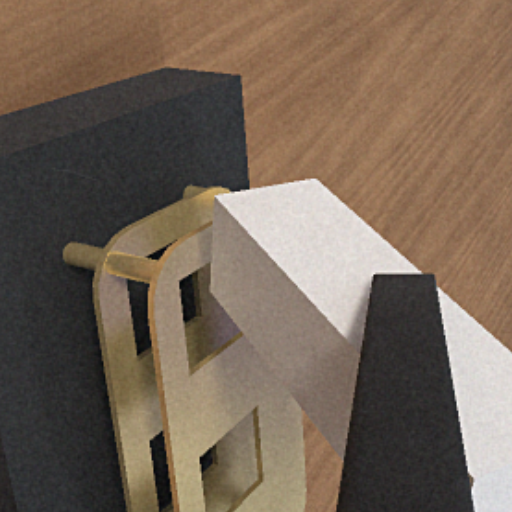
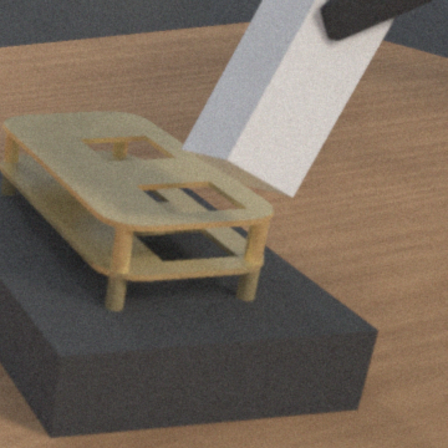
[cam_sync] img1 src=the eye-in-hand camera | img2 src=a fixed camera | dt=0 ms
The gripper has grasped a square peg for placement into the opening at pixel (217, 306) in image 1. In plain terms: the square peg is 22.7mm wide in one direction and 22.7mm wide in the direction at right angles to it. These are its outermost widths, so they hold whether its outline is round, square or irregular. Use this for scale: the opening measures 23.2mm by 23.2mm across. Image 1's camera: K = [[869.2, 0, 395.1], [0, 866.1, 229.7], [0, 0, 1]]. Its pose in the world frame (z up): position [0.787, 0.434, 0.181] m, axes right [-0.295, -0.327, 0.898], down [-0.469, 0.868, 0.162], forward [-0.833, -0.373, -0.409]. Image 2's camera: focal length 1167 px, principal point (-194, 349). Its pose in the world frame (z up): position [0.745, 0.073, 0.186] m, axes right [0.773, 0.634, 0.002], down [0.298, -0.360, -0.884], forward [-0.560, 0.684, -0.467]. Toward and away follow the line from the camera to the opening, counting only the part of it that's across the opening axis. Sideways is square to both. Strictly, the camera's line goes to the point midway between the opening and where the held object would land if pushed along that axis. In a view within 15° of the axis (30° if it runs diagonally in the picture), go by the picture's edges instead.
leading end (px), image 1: (262, 234)
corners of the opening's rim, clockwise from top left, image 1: (178, 281), (243, 241), (251, 329), (189, 376)
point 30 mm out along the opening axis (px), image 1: (333, 335)
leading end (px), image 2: (235, 172)
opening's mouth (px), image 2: (190, 196)
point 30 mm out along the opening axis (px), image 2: (207, 93)
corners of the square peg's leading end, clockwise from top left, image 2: (181, 149), (227, 159), (292, 197), (243, 184)
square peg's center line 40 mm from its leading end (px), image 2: (312, 34)
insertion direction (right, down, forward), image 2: [0.00, 0.88, 0.47]
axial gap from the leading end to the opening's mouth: 14.2 mm
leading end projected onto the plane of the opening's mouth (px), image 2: (226, 222)
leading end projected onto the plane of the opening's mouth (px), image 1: (207, 223)

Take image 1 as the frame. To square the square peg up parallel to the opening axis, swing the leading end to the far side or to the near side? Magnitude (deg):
near side, 20.5 degrees

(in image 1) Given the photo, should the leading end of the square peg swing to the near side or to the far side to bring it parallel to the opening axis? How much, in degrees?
near side, 20.5 degrees

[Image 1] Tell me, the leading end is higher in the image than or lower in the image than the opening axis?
higher

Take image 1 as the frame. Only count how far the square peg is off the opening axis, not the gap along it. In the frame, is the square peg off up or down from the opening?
up

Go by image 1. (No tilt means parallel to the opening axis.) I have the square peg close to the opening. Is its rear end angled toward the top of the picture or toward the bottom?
Bottom

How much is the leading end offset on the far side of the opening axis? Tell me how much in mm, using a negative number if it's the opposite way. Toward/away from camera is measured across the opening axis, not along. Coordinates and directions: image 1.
-10.9

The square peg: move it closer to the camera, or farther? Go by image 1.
Farther
